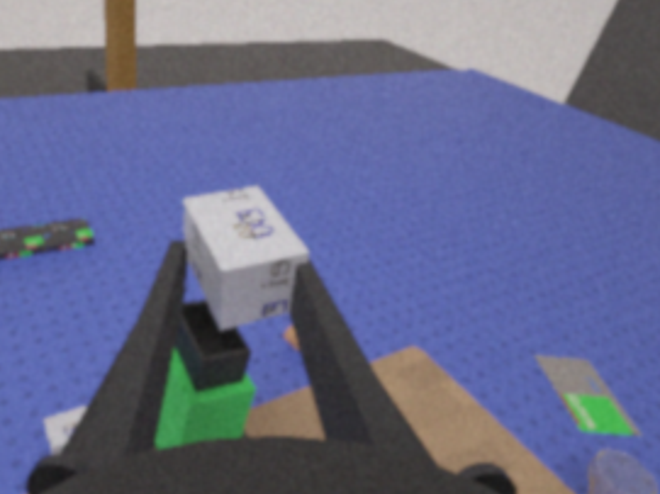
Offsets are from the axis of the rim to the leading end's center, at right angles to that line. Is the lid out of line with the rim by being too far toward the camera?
Yes
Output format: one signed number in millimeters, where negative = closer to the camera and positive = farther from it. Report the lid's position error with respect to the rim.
-10.5
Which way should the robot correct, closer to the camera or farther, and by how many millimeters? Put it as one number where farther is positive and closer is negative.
+10.5 mm
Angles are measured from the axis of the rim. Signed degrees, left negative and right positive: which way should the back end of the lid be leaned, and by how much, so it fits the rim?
+8°
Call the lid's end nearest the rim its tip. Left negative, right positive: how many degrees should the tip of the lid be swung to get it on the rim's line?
-8°
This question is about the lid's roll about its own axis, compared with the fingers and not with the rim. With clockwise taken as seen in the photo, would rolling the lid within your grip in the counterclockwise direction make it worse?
Yes
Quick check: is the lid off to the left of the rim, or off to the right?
It's off to the right.
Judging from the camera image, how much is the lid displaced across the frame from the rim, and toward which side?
5.8 mm toward the right
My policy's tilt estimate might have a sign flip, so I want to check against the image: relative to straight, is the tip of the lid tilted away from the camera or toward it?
The tip is tilted away from the camera.
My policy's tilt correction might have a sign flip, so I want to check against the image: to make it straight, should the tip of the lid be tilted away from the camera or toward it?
The tip should be tilted toward the camera.
